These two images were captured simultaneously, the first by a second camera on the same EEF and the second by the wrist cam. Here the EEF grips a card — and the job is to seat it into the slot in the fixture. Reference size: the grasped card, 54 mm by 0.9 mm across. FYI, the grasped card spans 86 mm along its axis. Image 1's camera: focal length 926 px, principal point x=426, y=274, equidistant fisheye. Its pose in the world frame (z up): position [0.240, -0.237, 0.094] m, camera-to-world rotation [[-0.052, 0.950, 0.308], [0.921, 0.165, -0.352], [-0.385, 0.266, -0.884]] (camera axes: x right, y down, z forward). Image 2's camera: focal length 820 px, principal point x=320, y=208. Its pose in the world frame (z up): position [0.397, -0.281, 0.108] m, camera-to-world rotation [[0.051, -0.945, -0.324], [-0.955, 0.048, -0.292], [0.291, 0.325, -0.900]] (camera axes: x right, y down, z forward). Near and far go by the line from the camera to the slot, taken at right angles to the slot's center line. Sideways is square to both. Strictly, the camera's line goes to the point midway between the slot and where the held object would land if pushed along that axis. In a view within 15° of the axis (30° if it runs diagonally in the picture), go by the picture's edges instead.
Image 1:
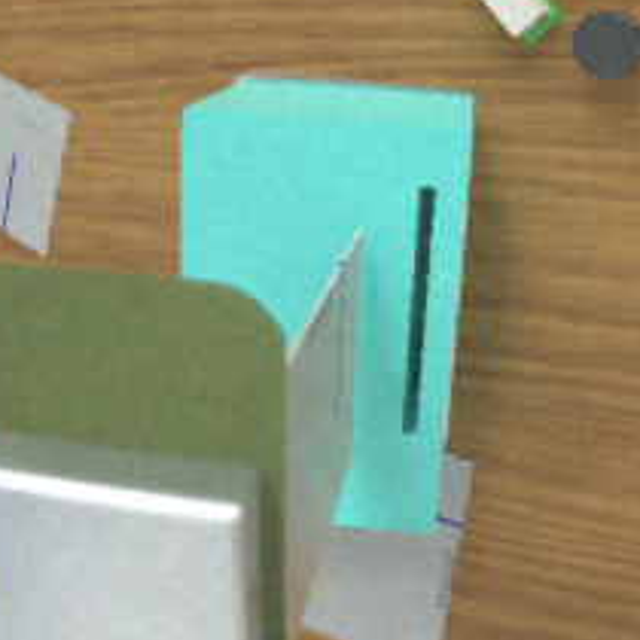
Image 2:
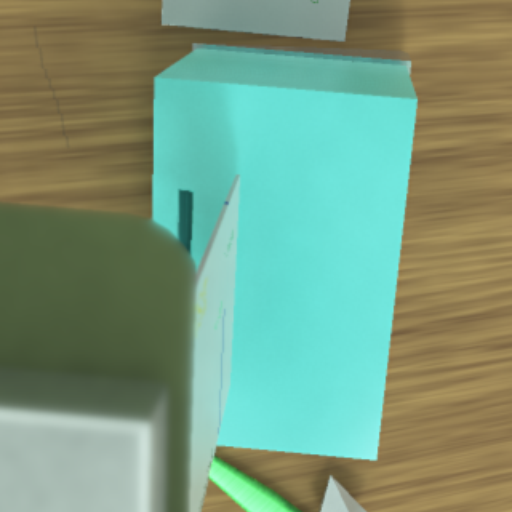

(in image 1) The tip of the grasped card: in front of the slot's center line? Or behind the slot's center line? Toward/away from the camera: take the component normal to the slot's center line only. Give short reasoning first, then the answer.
Image 1: leading end at x=354, y=351, slot at x=417, y=318
Image 2: leading end at x=233, y=283, slot at x=183, y=299
Let g be the gap along the axis, d the offset away from image 1's camera, and s the offset to the right in image 1
s ≈ -11.3 mm
In image 1 it looks 9.2 mm out along the axis: 0.36 g + 0.93 d + 0.07 s = 9.2
In image 2 it looks -8.6 mm out along the axis: 0.46 g - 0.86 d + 0.2 s = -8.6
Solving: g = 3.7 mm, d = 9.3 mm
Answer: behind
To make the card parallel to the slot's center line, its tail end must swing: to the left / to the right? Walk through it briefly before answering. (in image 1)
Leading end at x=354, y=351
50 mm back along its center line: x=305, y=474
If it were straight, that would be at x=317, y=472
The difference has a component of 11.0 px to the left
At about 6.16 px/mm, that's 11.0 / 6.16 = 1.8 mm
Its tail end leans asin(1.8 / 50) = 2° that way, so its leading end points to the right
Answer: right
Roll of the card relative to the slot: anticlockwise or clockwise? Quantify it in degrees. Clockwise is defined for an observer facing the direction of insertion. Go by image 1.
0 degrees
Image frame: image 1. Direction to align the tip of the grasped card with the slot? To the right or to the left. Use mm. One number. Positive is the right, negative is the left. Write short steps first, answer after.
Leading end at x=354, y=351, slot at x=417, y=318
Gap along the axis ≈ 3.8 mm
Pushed straight in, it lands at x=356, y=344
Its miss has a component of 53.0 px to the left
Scale that way ≈ 4.7 px/mm
Offset = 53.0 / 4.7 = 11.3 mm
Answer: 11.3
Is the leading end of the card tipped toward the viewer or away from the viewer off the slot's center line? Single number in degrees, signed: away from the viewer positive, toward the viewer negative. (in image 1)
-1
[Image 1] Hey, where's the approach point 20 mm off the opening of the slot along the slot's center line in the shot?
x=411, y=355
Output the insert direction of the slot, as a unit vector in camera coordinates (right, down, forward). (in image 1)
[0.05, -0.31, 0.95]
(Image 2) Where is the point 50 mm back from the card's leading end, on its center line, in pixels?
x=202, y=391
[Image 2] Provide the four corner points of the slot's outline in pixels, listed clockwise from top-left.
x=179, y=190, x=192, y=191, x=187, y=400, x=174, y=399
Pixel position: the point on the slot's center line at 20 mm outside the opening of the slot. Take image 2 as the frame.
x=164, y=337
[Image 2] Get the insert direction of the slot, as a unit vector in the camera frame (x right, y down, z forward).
[0.05, -0.31, 0.95]
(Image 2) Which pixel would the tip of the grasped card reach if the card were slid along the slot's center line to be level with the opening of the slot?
x=235, y=276
